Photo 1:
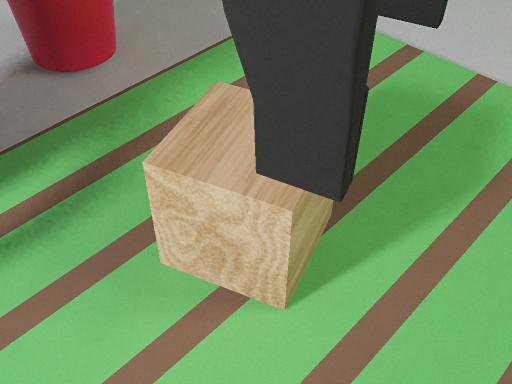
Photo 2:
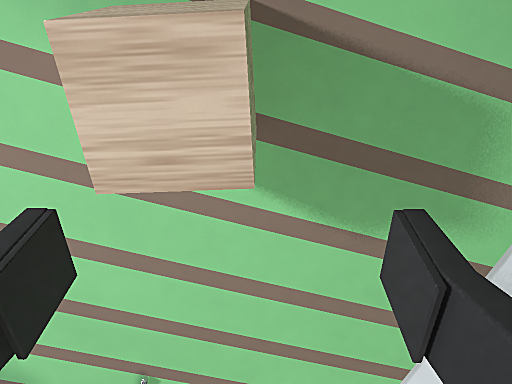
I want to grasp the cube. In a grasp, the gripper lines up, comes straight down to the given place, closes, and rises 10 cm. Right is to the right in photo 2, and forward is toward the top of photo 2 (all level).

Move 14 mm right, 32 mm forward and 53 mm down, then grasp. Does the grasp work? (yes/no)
no
